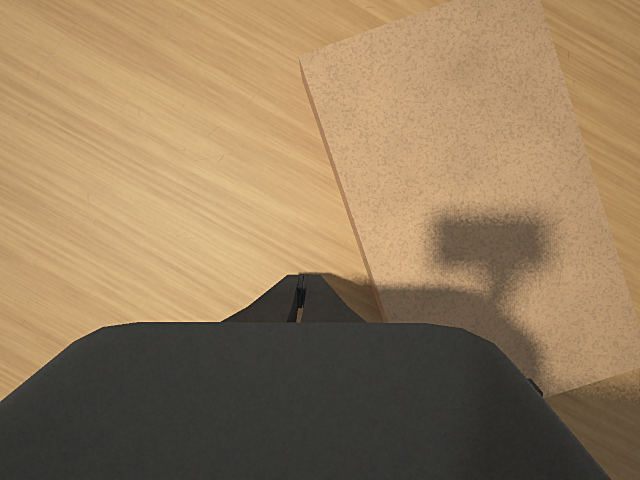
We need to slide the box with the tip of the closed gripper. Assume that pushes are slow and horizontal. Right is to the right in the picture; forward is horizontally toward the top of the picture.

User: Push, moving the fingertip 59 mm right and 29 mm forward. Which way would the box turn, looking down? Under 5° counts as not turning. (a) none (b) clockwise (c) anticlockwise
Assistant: a
